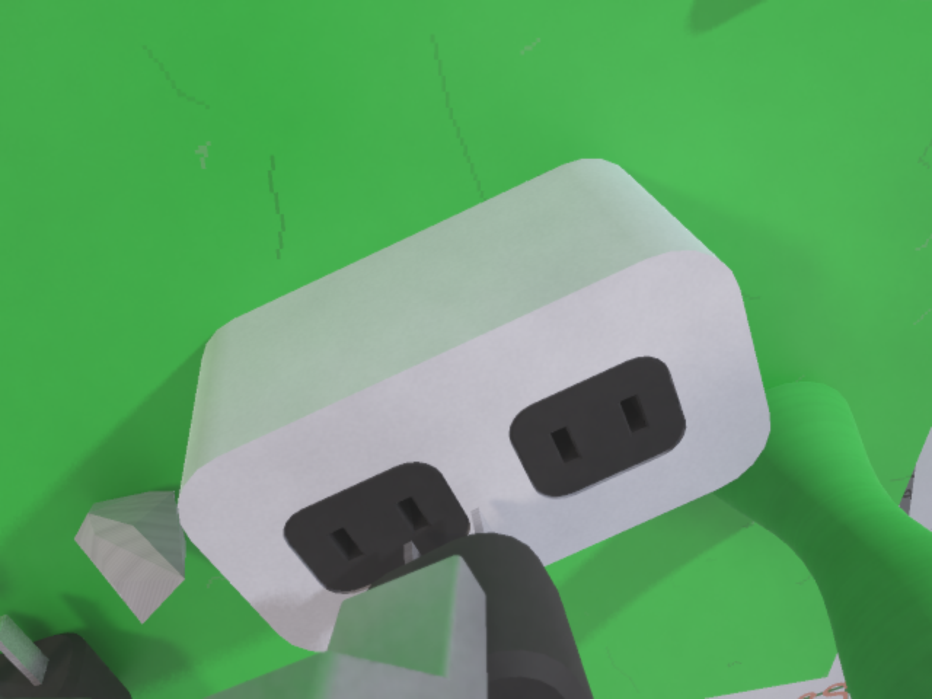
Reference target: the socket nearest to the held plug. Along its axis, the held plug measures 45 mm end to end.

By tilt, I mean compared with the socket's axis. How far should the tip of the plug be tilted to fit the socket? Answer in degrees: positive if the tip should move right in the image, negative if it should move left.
-3.7°
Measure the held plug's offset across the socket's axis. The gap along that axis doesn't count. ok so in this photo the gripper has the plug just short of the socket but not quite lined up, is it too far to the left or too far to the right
too far to the right
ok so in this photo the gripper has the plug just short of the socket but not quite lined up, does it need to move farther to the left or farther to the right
farther to the left
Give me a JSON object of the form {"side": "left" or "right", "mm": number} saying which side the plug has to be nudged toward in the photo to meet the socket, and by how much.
{"side": "left", "mm": 11.4}
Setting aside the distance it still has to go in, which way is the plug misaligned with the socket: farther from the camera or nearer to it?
Farther
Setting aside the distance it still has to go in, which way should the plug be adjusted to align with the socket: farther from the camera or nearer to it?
Nearer
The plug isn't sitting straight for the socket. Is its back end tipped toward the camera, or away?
Toward
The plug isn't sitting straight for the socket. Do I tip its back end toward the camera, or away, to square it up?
Away
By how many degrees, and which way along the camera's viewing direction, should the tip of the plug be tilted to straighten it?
11.4° toward the camera
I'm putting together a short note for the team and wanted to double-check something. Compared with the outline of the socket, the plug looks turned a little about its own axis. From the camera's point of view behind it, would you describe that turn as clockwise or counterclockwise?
Counterclockwise
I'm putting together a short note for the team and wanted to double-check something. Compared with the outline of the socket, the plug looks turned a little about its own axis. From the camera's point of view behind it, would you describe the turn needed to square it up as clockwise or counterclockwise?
Clockwise
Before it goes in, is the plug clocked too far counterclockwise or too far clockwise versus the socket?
counterclockwise
